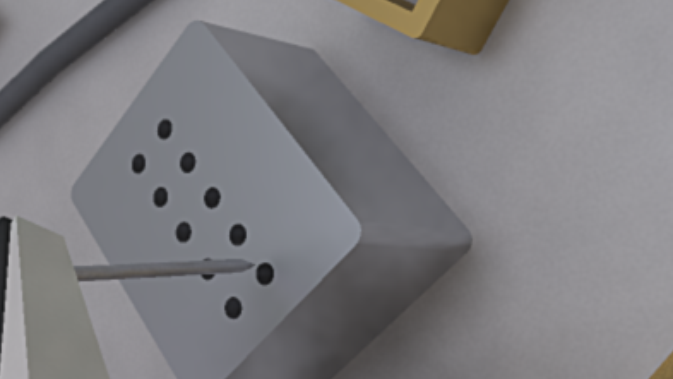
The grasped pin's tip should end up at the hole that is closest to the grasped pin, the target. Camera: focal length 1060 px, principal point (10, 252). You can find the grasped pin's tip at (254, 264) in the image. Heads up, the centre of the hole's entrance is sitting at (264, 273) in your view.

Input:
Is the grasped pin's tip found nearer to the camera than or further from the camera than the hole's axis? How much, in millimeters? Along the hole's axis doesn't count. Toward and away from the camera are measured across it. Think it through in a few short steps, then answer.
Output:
Tip at (254, 264), hole at (264, 273)
Gap along the axis ≈ 1.3 mm
Pushed straight in, it lands at (259, 265)
Its miss has a component of 5.7 px further from the camera
Scale that way ≈ 5.15 px/mm
Offset = 5.7 / 5.15 = 1.1 mm
Final answer: further, 1.1 mm
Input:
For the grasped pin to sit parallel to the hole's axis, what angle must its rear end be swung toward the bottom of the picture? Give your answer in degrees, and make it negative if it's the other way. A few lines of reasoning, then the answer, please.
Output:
Tip at (254, 264)
30 mm back along its center line: (107, 272)
If it were straight, that would be at (112, 258)
The difference has a component of 13.7 px toward the bottom of the picture
At about 7.25 px/mm, that's 13.7 / 7.25 = 1.9 mm
Its rear end leans asin(1.9 / 30) = 4° that way, so its tip points toward the top of the picture
Final answer: -4
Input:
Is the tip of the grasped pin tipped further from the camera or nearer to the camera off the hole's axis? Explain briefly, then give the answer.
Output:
Tip at (254, 264)
30 mm back along its center line: (107, 272)
If it were straight, that would be at (112, 258)
The difference has a component of 4.8 px further from the camera
At about 4.98 px/mm, that's 4.8 / 4.98 = 1.0 mm
Its rear end leans asin(1.0 / 30) = 2° that way, so its tip points nearer to the camera
Final answer: nearer
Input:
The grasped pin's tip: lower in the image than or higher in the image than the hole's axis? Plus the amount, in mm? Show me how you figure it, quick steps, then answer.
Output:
Tip at (254, 264), hole at (264, 273)
Gap along the axis ≈ 1.3 mm
Pushed straight in, it lands at (259, 265)
Its miss has a component of 8.5 px toward the top of the picture
Scale that way ≈ 6.45 px/mm
Offset = 8.5 / 6.45 = 1.3 mm
Final answer: higher, 1.3 mm
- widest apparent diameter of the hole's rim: 23 px
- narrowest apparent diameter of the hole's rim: 19 px
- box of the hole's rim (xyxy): [255, 262, 274, 285]
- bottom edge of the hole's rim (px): (264, 285)
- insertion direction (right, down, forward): [0.79, 0.04, 0.61]
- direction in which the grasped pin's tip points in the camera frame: [0.81, -0.03, 0.59]
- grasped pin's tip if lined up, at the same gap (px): (259, 273)
